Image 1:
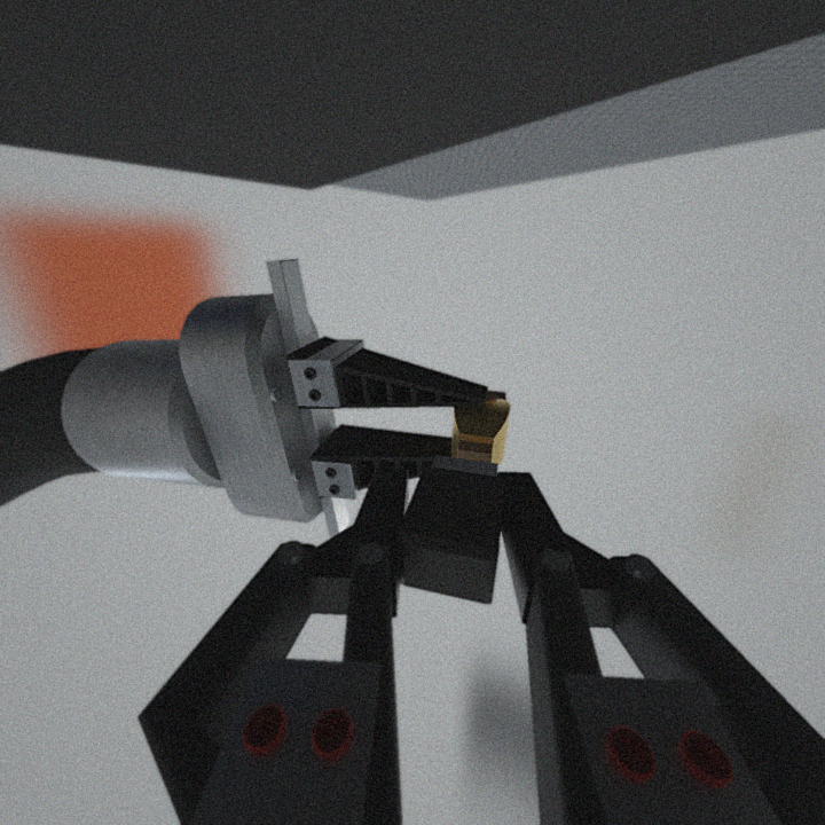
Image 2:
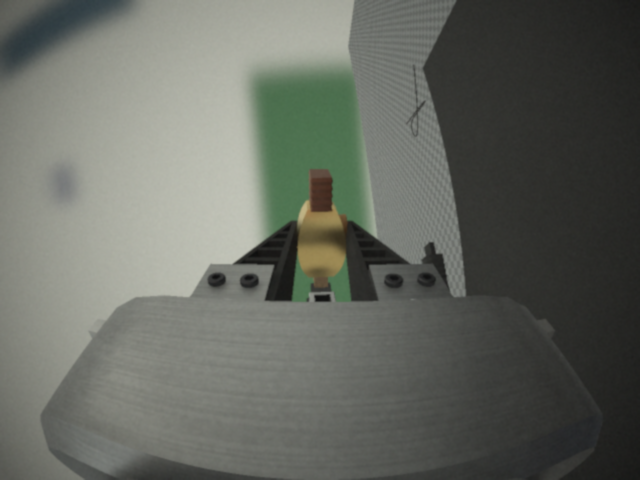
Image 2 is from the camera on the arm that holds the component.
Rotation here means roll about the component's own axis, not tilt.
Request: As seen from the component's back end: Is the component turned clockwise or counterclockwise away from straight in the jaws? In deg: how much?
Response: Counterclockwise, 5 degrees
